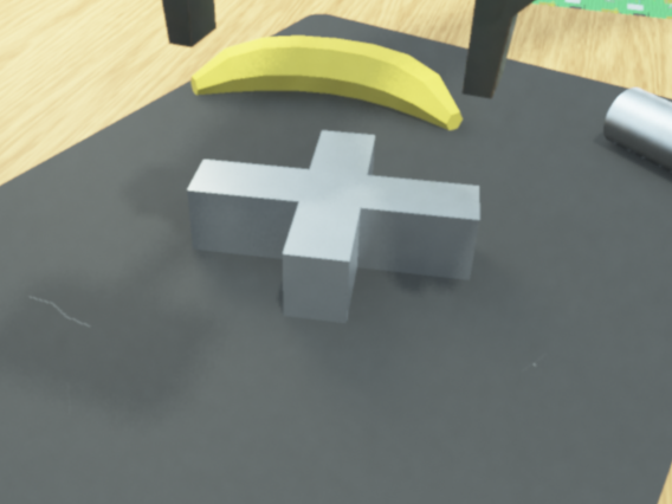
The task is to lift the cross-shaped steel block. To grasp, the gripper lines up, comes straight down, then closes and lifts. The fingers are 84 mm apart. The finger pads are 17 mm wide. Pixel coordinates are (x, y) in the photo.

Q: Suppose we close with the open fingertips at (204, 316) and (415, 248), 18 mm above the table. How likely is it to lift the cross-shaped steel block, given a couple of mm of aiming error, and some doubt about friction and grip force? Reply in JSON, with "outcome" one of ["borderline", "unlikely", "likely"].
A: {"outcome": "unlikely"}
